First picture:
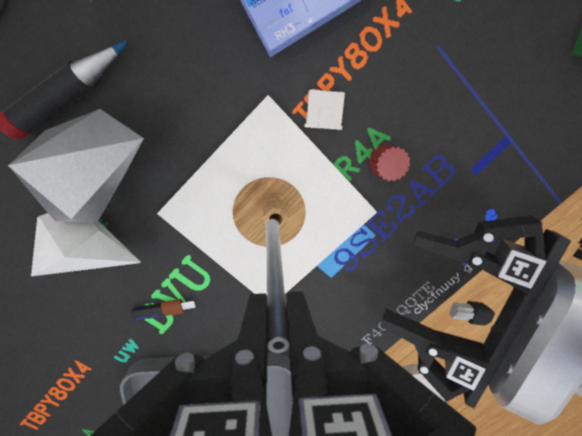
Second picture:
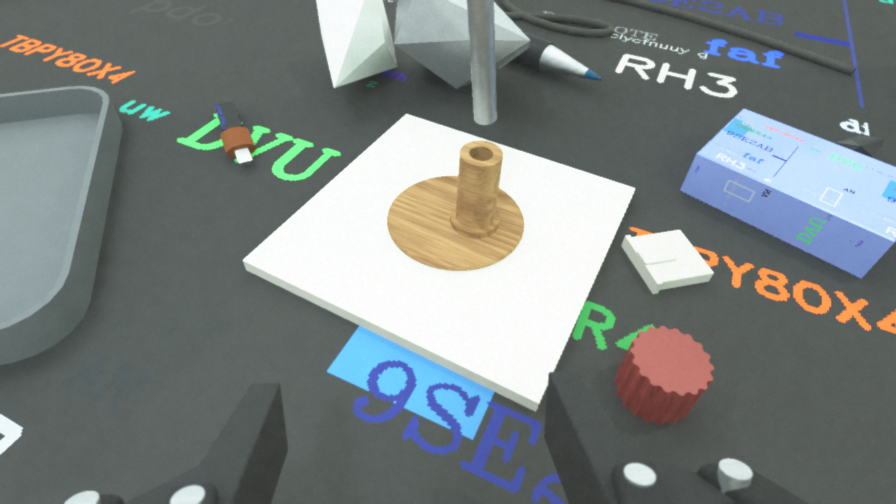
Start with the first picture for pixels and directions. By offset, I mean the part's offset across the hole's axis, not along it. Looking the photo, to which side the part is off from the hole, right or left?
Left

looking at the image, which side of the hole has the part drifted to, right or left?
left

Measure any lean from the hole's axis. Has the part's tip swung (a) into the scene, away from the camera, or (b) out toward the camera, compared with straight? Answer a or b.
b

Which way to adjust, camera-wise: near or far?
Far.

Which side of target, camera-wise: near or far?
Near.

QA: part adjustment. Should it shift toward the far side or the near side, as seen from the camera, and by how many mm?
Far side, 1.1 mm
